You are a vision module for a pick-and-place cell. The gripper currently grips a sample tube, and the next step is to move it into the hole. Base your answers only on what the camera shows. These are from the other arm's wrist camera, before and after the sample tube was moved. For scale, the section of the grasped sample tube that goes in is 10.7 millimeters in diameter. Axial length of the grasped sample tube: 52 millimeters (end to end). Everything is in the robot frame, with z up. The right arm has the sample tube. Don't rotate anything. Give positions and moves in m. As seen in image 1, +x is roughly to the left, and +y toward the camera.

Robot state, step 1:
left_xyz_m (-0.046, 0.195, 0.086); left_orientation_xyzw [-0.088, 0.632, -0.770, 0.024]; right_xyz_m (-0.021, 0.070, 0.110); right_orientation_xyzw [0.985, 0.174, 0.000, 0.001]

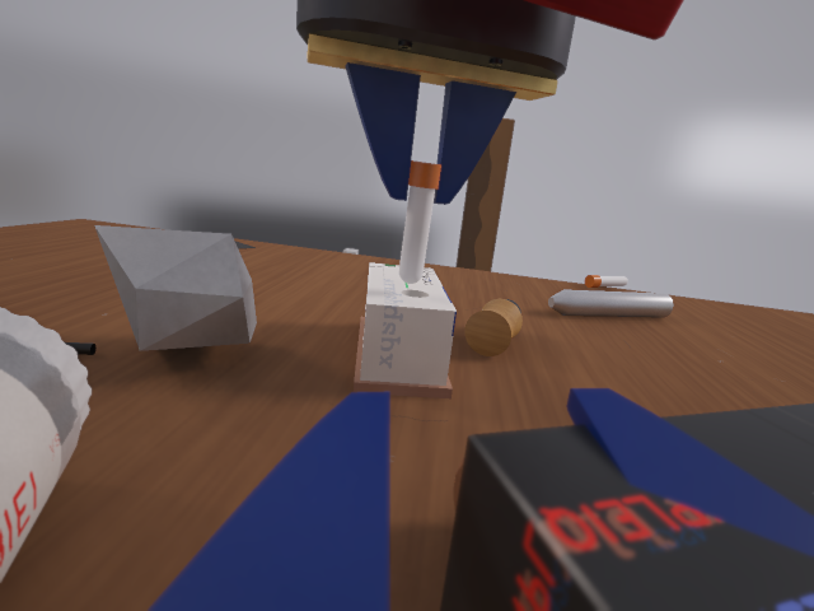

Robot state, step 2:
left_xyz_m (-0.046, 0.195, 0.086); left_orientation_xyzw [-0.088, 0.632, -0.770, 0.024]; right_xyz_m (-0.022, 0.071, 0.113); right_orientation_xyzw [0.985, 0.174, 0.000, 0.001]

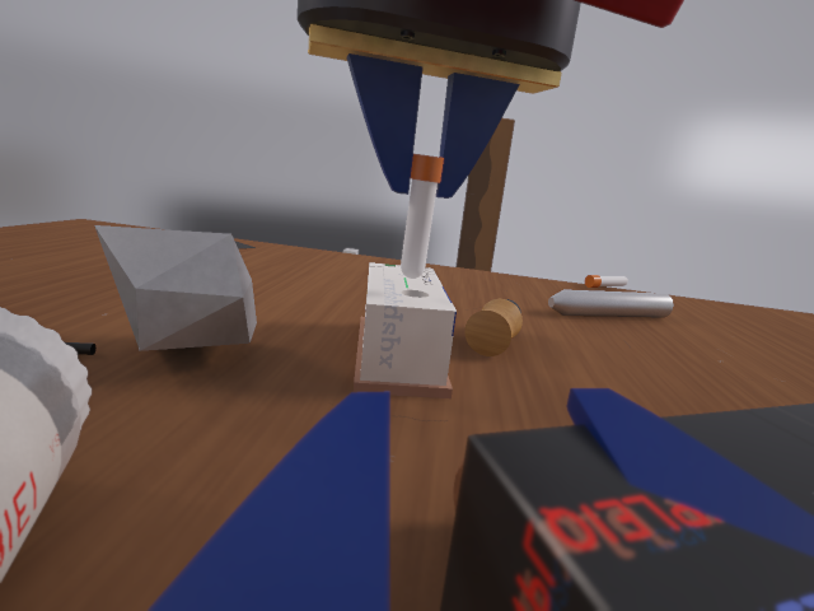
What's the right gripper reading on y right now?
0.071

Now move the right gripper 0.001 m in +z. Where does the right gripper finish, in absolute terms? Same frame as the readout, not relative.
(-0.022, 0.071, 0.114)
